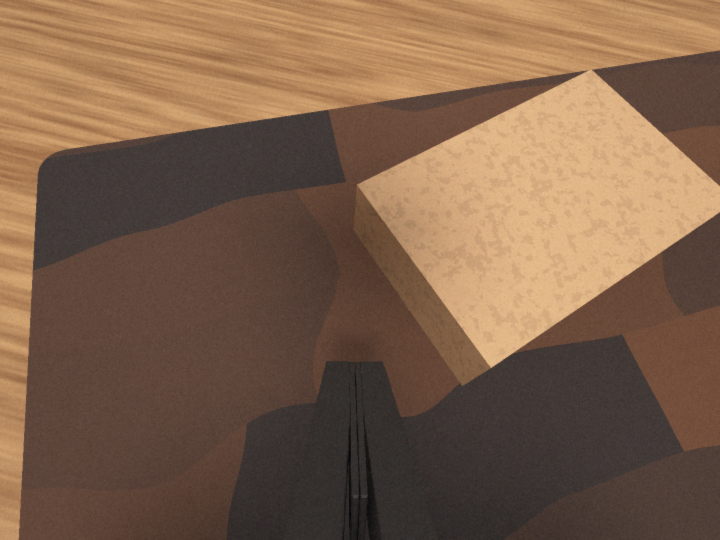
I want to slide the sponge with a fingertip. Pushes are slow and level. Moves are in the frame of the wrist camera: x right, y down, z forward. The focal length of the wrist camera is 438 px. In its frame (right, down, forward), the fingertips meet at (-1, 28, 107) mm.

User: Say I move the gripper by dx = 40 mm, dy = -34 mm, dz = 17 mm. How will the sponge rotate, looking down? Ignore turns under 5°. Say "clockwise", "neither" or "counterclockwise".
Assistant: neither
